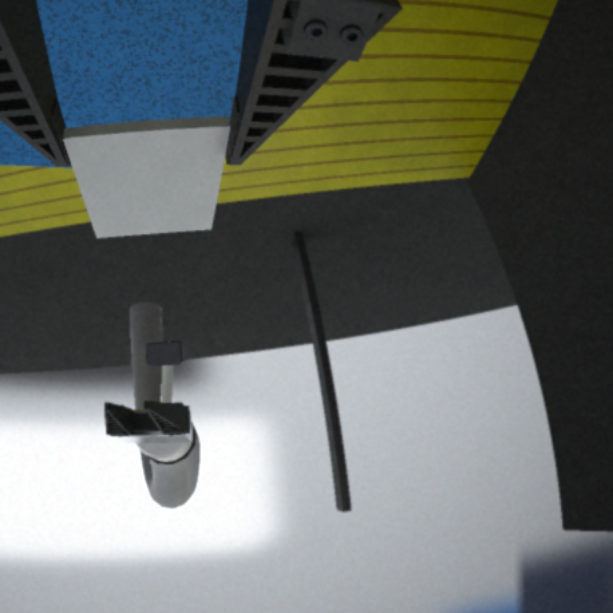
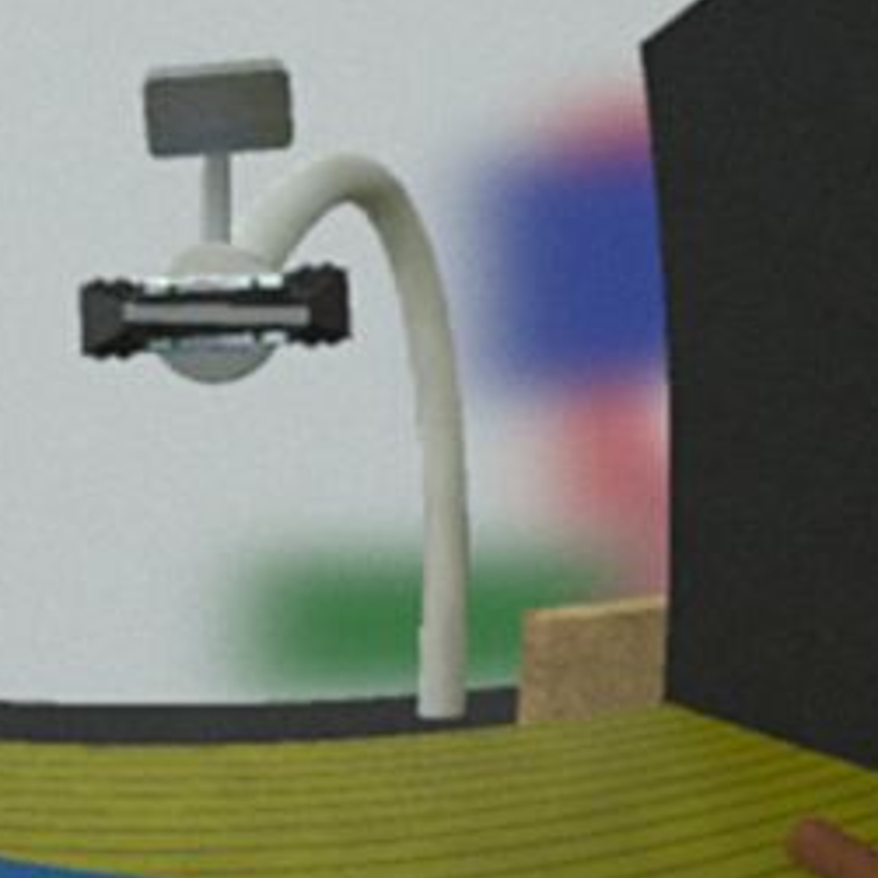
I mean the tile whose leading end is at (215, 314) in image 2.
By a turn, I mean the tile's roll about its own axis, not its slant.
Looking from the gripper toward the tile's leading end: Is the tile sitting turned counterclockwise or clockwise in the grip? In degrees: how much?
counterclockwise, 5°
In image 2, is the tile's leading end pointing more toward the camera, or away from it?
toward
